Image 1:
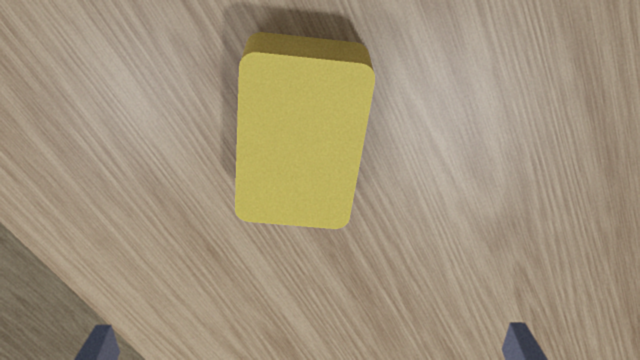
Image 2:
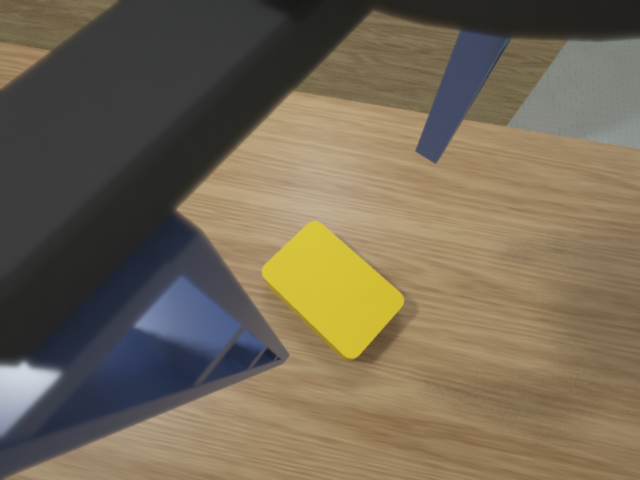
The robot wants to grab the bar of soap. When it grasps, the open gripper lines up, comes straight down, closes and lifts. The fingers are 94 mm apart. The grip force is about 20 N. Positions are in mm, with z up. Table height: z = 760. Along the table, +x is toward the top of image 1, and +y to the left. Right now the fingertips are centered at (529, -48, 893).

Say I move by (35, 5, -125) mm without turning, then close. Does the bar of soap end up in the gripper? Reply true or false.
false

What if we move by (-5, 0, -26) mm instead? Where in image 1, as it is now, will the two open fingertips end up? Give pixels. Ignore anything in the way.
(146, 277) and (473, 275)

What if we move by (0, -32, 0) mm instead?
(250, 337) and (637, 334)

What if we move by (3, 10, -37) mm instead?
(117, 230) and (435, 229)

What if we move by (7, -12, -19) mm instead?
(179, 261) and (534, 260)
